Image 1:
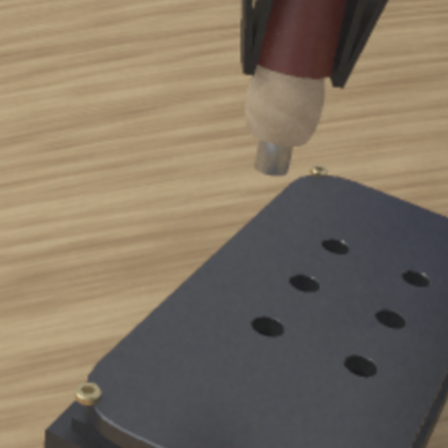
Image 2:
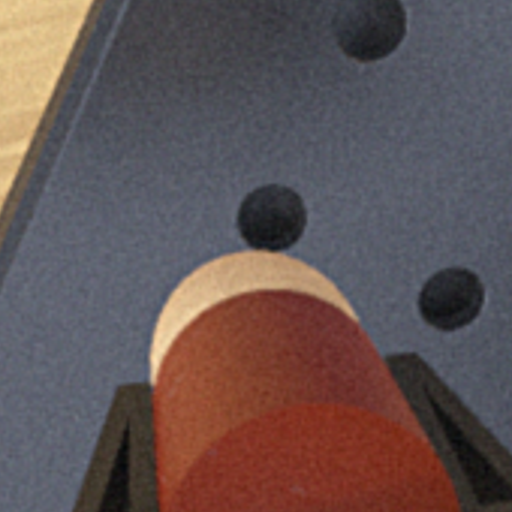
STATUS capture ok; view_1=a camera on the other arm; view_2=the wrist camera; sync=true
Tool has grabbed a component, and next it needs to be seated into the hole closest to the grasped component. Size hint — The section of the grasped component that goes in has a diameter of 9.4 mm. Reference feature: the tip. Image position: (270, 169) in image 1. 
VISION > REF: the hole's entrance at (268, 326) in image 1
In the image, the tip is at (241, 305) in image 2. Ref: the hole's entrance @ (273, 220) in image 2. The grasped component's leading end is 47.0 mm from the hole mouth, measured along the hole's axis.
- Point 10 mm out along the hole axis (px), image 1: (275, 297)
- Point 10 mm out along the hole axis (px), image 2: (280, 242)
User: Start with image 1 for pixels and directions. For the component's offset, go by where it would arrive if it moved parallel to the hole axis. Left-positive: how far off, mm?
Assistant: 9.0 mm
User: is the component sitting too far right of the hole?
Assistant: no
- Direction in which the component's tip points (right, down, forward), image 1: [-0.14, 0.80, 0.58]
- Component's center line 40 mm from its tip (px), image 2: (284, 449)
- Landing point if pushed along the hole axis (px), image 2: (213, 183)
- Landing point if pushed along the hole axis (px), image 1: (239, 311)
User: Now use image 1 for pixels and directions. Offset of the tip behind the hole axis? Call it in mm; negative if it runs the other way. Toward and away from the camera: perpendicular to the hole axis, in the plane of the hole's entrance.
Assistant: 4.0
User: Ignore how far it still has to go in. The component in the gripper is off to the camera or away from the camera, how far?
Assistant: Away from the camera, 4.0 mm.
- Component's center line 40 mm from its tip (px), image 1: (299, 27)
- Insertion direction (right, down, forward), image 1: [-0.13, 0.76, 0.64]
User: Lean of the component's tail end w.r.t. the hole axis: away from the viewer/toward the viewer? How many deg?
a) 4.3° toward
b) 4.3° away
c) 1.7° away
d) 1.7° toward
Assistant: b
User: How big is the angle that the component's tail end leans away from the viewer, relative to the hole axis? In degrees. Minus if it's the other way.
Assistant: 4.3
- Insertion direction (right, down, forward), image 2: [-0.09, -0.43, 0.90]
